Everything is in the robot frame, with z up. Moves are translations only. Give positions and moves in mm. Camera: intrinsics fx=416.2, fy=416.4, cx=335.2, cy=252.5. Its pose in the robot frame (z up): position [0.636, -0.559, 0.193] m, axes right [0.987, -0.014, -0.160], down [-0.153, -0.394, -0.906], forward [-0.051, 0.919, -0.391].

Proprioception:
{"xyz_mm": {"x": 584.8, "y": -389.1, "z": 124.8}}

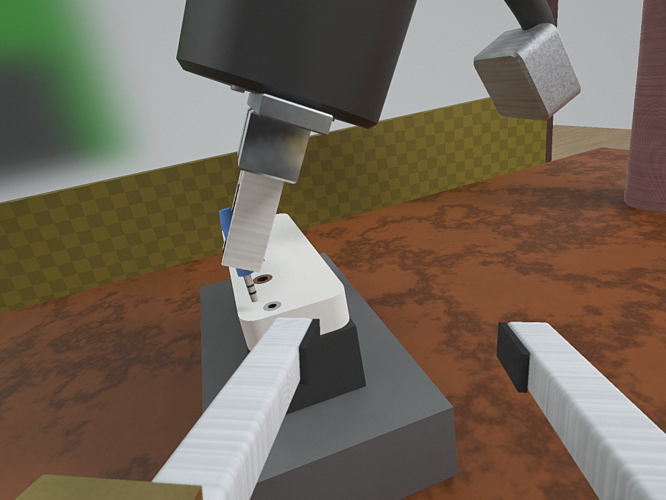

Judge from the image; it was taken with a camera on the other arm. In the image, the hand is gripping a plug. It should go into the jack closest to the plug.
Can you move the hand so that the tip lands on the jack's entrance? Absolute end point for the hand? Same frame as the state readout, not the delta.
{"x": 591.5, "y": -388.0, "z": 120.6}
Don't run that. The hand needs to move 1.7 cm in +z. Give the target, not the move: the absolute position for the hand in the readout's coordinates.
{"x": 584.8, "y": -389.1, "z": 141.8}
